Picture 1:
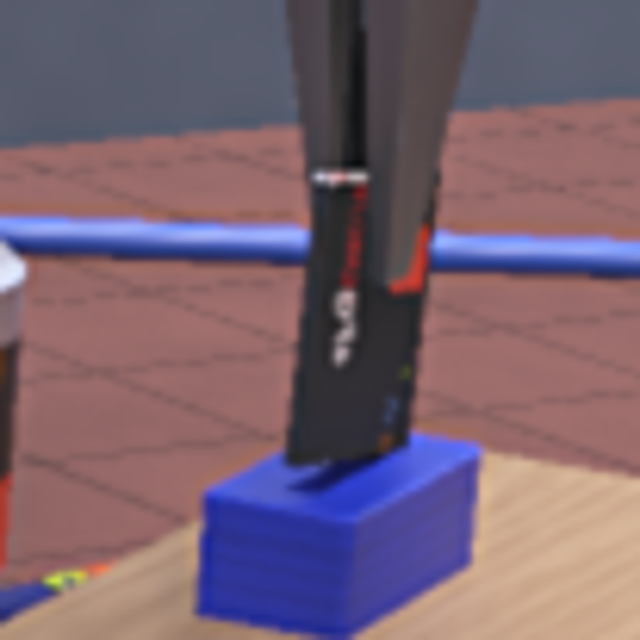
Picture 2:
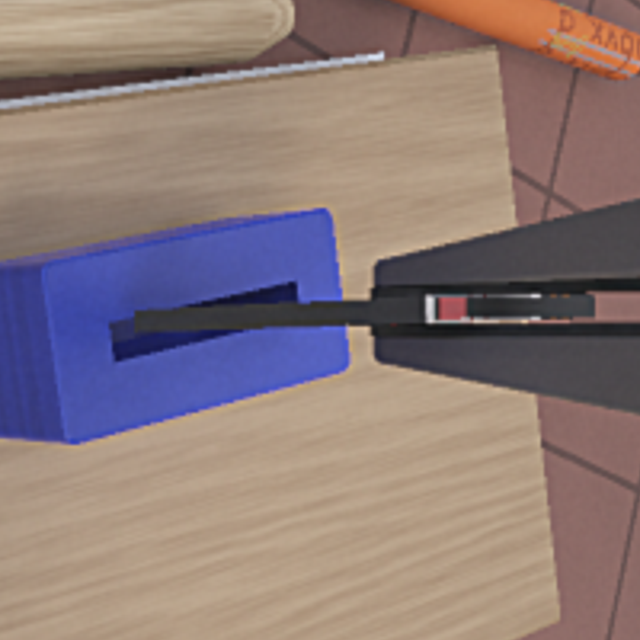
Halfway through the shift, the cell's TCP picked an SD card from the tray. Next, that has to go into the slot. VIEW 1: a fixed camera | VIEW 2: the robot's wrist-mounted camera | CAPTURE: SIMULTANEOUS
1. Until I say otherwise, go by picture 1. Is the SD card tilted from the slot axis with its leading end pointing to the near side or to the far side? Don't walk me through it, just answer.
Near side
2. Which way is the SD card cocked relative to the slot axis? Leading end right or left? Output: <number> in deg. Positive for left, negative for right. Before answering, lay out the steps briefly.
Leading end at (346, 457)
10 mm back along its center line: (357, 368)
If it were straight, that would be at (354, 369)
The difference has a component of 2.7 px right
At about 9.14 px/mm, that's 2.7 / 9.14 = 0.3 mm
Its tail end leans asin(0.3 / 10) = 2° that way, so its leading end points left
Final answer: +2
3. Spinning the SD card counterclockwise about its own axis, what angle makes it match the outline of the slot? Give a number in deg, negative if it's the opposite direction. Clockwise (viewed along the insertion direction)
+9
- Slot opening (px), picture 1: (345, 468)
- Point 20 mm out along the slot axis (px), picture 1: (360, 291)
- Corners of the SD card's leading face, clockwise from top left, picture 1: (282, 466), (392, 446), (409, 449), (299, 469)
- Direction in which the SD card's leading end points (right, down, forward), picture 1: [-0.10, 0.98, 0.16]
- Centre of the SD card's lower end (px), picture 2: (217, 319)
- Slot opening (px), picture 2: (208, 320)
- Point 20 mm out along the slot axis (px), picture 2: (368, 316)
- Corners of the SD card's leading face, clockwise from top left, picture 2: (132, 310), (295, 308), (295, 328), (133, 332)
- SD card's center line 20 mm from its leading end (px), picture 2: (391, 312)
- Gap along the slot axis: 1.1 mm
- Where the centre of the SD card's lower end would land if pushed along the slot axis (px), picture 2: (209, 319)
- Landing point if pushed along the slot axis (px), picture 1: (345, 467)
